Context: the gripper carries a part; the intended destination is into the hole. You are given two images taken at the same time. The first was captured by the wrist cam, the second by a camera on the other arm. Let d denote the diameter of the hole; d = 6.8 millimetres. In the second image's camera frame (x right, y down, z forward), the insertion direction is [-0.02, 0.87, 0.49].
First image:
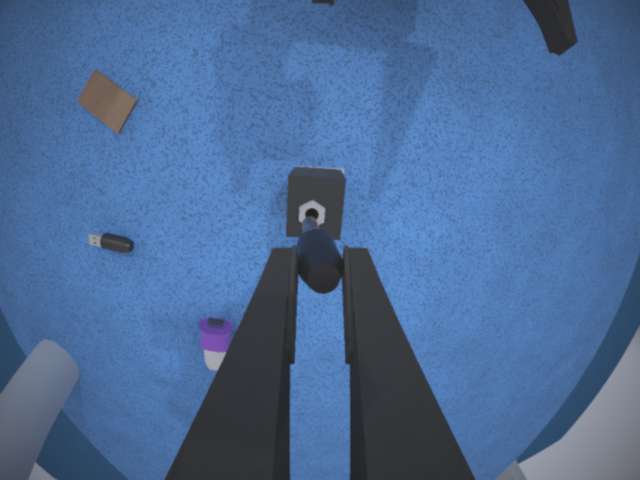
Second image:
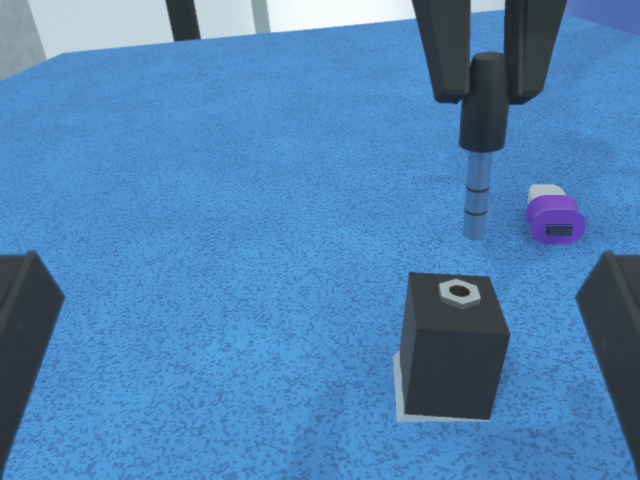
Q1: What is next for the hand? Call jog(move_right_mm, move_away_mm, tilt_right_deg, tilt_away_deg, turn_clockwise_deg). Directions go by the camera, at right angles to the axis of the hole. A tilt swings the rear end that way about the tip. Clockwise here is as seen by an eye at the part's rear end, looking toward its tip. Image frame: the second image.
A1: jog(-1.1, 2.4, 4, 5, 0)
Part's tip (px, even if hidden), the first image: [309, 223]
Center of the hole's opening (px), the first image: [311, 214]
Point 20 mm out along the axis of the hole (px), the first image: [310, 227]
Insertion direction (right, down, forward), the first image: [0.00, -0.36, 0.93]
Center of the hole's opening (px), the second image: [459, 291]
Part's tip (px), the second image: [473, 236]
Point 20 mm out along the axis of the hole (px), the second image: [469, 237]
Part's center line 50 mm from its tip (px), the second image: [488, 69]
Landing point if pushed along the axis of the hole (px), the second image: [462, 295]
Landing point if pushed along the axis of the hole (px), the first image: [311, 209]
